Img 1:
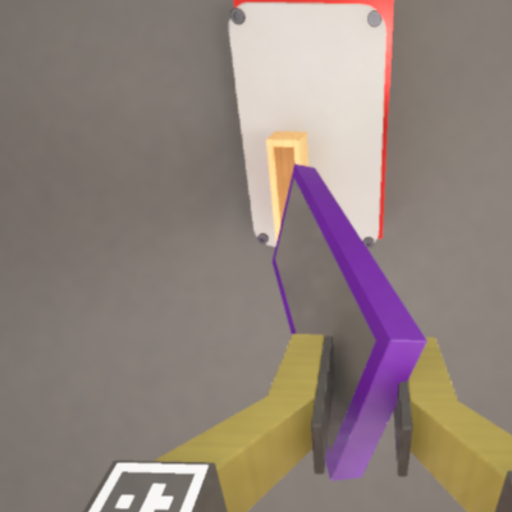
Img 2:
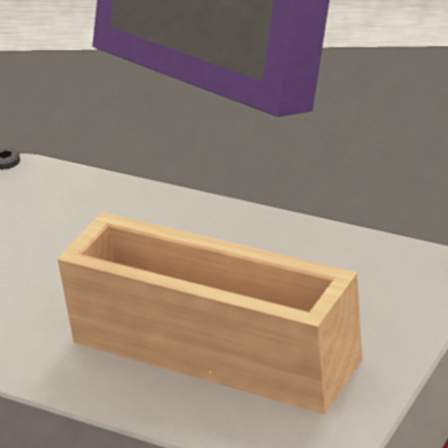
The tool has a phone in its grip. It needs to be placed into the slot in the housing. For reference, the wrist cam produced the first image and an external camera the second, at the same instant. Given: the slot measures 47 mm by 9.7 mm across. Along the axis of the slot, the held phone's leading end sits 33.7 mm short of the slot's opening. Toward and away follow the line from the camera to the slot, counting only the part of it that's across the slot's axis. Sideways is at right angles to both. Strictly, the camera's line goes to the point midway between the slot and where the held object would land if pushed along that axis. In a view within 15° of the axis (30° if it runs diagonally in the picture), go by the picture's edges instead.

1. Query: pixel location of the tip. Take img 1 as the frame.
[292, 216]
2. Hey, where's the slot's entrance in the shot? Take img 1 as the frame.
[287, 194]
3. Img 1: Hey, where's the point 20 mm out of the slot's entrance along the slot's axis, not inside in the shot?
[278, 209]
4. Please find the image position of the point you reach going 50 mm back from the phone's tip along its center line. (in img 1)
[318, 280]
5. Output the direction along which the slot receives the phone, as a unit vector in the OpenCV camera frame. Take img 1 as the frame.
[0.04, -0.51, 0.86]
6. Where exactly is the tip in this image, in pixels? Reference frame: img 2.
[197, 78]
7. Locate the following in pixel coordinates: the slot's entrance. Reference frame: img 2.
[203, 265]
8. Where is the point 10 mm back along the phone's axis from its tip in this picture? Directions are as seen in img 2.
[204, 22]
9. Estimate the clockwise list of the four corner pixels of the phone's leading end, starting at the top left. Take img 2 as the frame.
[91, 47], [126, 43], [312, 112], [277, 117]
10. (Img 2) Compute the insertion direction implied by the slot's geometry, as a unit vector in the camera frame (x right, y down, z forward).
[0.13, 0.80, 0.59]
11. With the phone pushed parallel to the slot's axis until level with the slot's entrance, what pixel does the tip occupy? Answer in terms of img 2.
[216, 235]
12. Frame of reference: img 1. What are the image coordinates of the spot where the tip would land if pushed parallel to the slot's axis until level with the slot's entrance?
[305, 191]
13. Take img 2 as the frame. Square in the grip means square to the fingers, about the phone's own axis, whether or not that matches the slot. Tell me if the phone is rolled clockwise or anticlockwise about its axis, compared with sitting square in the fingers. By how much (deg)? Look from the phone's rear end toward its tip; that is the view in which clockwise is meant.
clockwise, 17.1°
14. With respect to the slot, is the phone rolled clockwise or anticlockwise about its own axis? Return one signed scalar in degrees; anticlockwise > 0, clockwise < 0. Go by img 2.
-16.5
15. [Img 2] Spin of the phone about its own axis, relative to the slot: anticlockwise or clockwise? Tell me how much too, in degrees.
clockwise, 16.5°
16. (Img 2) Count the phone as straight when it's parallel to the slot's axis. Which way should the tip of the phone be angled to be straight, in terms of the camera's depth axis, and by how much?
Away from the camera, 15.4°
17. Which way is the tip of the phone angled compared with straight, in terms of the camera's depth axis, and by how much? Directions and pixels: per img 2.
Toward the camera, 15.4°
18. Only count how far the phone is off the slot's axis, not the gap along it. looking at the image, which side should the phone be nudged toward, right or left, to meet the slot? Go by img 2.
left
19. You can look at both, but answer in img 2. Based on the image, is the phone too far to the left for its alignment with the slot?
No
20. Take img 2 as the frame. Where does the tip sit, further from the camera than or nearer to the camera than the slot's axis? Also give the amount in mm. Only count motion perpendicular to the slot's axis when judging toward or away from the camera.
further, 8.9 mm
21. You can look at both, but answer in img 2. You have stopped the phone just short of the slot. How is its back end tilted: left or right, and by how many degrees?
Right, 14.1°
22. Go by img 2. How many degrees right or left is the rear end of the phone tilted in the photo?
14.1° right.
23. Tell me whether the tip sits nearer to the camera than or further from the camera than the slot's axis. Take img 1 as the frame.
nearer
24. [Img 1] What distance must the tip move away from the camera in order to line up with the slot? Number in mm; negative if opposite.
6.5
